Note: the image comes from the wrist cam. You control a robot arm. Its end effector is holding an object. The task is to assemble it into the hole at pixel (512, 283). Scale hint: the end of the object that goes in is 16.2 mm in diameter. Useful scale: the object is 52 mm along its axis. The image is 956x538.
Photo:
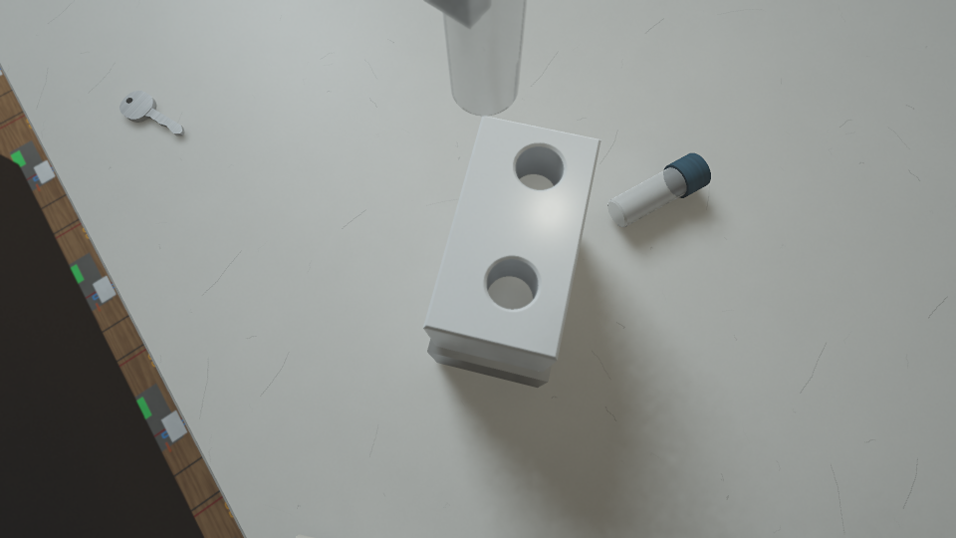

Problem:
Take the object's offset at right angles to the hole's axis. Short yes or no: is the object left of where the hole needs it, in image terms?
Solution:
Yes

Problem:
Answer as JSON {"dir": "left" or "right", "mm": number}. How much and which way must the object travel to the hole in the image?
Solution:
{"dir": "right", "mm": 11}

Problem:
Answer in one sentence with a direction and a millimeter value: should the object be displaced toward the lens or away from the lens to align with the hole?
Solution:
It should be displaced 32 mm toward the lens.

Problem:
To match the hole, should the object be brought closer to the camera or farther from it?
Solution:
Closer

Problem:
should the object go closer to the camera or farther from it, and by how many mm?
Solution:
closer to the camera, 32 mm
